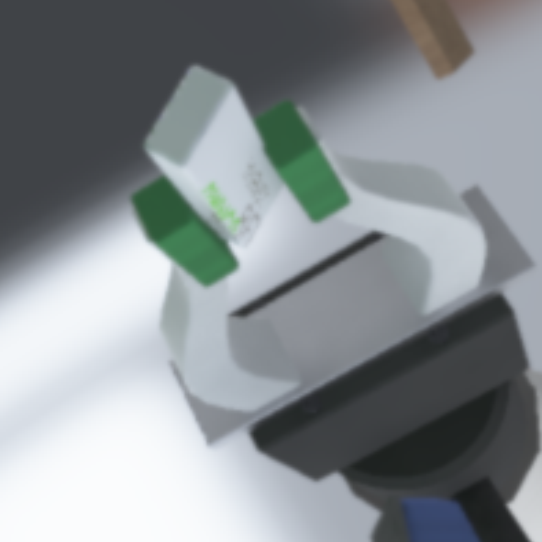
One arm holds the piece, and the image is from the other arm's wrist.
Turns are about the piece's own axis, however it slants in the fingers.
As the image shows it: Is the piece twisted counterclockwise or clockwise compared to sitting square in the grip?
Counterclockwise

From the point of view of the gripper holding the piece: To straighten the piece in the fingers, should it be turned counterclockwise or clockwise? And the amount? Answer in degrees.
31° counterclockwise

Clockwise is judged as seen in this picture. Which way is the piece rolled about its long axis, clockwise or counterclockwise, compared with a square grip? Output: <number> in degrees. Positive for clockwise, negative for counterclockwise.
-31

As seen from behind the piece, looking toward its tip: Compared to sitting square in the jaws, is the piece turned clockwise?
Yes
